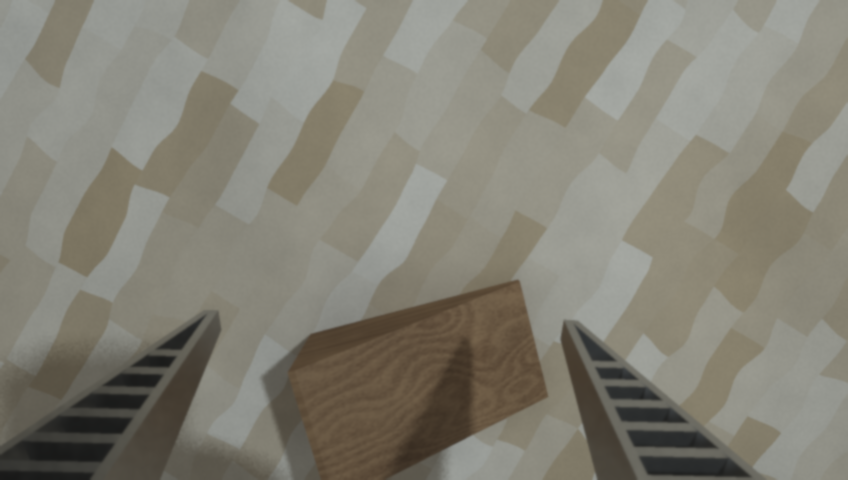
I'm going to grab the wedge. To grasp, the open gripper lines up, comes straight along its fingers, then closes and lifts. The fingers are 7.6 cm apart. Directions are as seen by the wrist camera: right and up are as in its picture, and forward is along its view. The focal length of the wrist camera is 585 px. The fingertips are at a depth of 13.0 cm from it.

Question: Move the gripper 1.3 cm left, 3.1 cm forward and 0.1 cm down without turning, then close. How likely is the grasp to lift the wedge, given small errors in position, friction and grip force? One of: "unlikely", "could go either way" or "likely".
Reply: unlikely

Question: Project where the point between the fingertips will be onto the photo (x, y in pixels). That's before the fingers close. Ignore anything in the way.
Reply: (351, 313)

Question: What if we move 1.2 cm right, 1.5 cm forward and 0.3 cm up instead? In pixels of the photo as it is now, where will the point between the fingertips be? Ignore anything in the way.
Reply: (443, 303)

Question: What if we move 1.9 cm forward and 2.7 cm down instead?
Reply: (395, 421)

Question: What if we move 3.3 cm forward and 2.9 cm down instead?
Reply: (398, 411)

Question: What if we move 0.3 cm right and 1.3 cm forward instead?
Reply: (407, 315)

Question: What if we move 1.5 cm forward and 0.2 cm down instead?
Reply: (395, 325)
